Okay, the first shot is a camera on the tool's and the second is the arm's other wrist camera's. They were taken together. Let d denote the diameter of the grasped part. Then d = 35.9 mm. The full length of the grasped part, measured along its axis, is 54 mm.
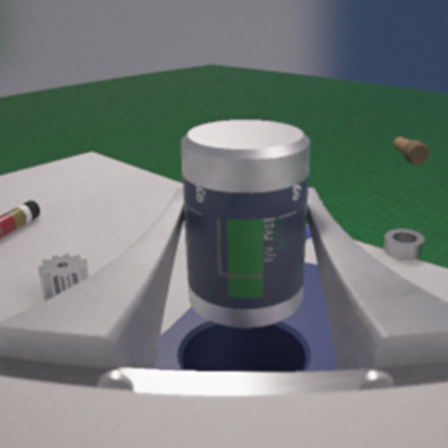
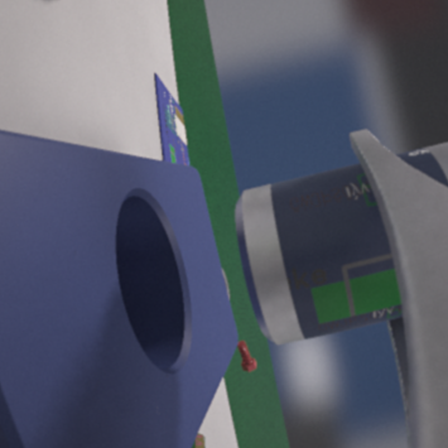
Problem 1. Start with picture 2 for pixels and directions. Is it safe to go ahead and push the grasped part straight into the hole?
Yes. It's lined up and straight, so push it straight in.
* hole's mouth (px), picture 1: x=244, y=351
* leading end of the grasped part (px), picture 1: x=245, y=299
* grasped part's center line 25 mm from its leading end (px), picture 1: x=245, y=228
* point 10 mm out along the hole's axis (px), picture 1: x=244, y=328
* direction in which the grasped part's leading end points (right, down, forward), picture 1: [0.00, 0.96, 0.27]
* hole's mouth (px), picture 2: x=159, y=280
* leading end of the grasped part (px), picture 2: x=254, y=269
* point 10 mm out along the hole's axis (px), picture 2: x=198, y=272
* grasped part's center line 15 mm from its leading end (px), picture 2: x=319, y=254
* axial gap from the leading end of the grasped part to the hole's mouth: 2.36 cm
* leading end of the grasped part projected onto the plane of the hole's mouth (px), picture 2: x=158, y=288
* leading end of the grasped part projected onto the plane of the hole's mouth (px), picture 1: x=245, y=356
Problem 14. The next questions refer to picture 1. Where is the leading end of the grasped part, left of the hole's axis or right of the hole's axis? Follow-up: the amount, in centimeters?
0.05 cm right
